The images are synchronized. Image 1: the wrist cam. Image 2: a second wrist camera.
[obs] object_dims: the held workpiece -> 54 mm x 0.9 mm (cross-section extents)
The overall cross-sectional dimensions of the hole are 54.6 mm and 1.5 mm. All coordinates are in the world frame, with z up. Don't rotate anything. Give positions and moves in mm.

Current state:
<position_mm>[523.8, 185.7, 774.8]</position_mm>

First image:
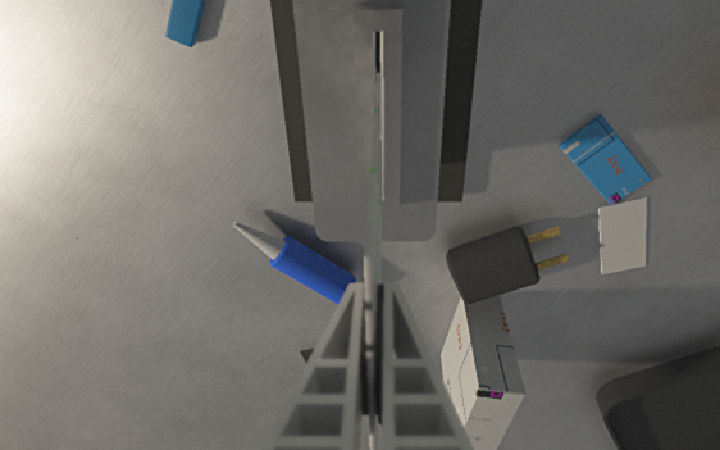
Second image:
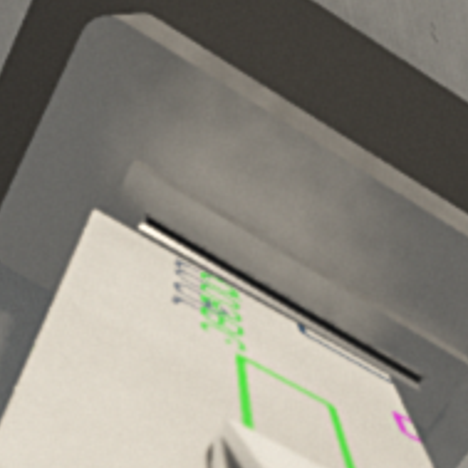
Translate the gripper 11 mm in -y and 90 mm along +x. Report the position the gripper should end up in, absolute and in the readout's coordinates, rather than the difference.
[613.8, 174.7, 774.8]
